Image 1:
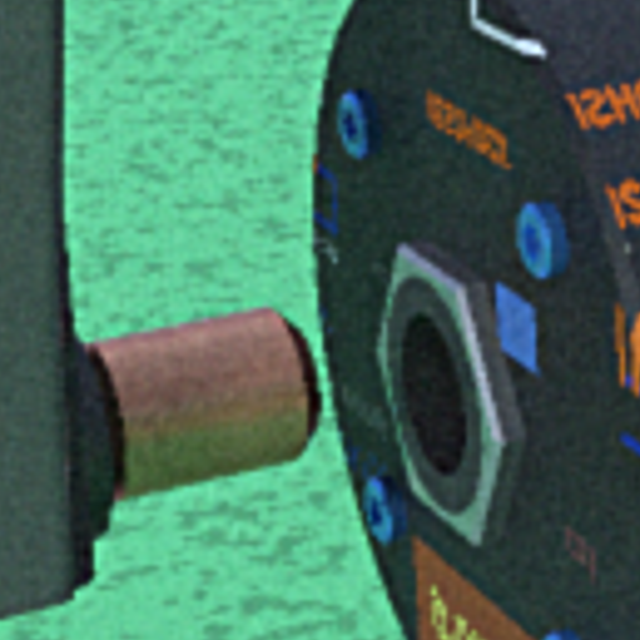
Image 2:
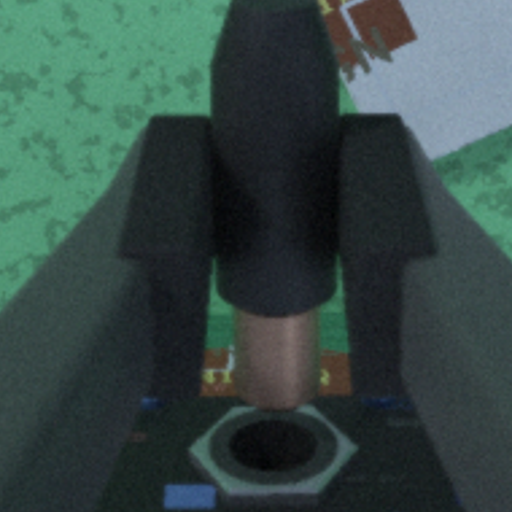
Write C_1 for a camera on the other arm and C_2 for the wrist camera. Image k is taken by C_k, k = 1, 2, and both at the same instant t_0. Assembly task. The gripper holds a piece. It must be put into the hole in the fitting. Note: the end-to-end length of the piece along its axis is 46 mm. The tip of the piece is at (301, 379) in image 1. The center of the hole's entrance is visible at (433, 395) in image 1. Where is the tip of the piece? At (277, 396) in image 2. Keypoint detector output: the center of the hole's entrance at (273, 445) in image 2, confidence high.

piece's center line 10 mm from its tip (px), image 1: (143, 413)
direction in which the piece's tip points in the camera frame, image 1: [0.87, -0.13, 0.48]
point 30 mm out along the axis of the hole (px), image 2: (271, 209)
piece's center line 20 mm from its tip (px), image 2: (276, 234)
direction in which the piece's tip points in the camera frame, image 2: [0.01, 0.94, 0.33]
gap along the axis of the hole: 8.3 mm
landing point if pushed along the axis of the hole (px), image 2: (278, 459)
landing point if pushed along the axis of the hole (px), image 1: (427, 352)
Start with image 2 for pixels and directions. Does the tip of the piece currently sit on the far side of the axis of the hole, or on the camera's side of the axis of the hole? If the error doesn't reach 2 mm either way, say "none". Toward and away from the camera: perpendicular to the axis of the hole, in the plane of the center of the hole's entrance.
camera's side
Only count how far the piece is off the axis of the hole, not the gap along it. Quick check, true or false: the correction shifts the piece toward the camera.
False
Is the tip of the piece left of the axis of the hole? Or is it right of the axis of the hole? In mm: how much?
0.5 mm right
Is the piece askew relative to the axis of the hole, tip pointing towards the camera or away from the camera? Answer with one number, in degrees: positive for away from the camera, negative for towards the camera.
0.0
